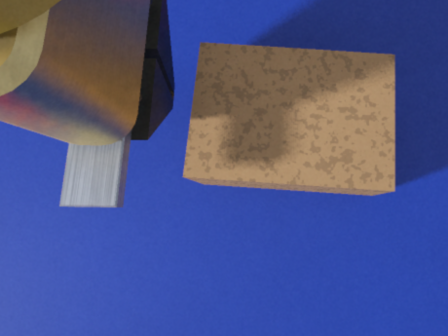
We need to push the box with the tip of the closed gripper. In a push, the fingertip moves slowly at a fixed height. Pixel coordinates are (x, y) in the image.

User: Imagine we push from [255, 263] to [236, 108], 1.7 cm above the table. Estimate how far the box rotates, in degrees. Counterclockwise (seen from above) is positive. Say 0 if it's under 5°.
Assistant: -47
